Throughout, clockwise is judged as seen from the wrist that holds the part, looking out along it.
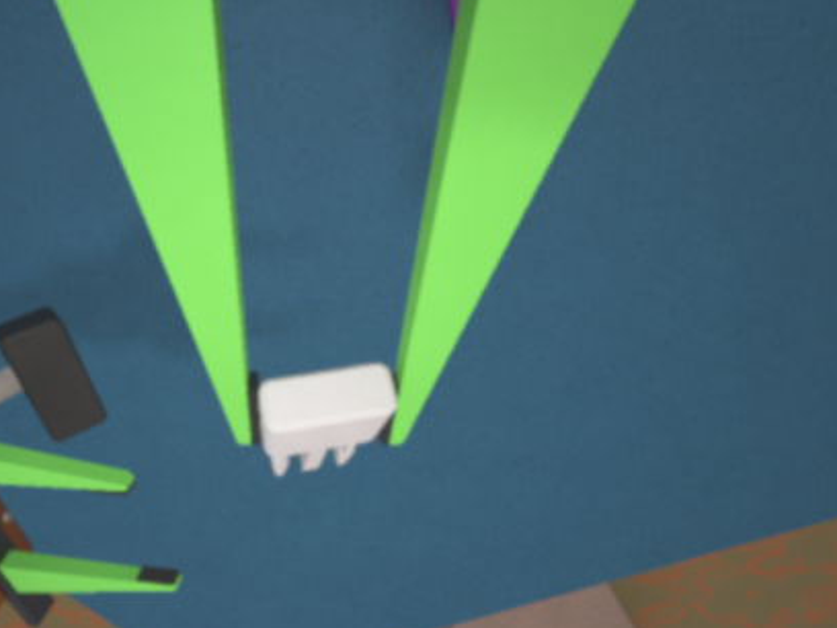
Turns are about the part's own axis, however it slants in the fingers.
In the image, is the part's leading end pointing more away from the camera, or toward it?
Away

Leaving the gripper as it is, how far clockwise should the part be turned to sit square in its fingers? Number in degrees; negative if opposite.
11
